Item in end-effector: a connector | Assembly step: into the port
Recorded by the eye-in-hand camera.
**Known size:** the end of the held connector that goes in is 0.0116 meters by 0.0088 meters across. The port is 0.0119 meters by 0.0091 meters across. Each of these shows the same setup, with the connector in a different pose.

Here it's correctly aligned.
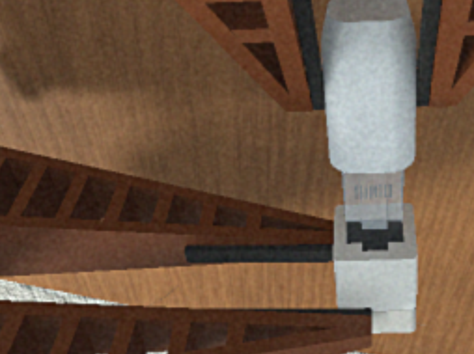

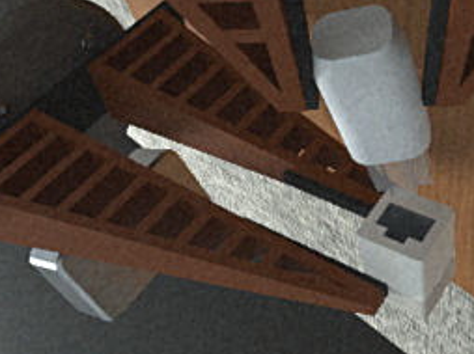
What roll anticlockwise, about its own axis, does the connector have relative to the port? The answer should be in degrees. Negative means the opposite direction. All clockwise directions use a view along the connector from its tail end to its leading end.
+32.4

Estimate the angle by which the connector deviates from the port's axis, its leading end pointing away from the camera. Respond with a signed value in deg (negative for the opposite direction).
+11.6

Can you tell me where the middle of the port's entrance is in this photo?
(405, 221)
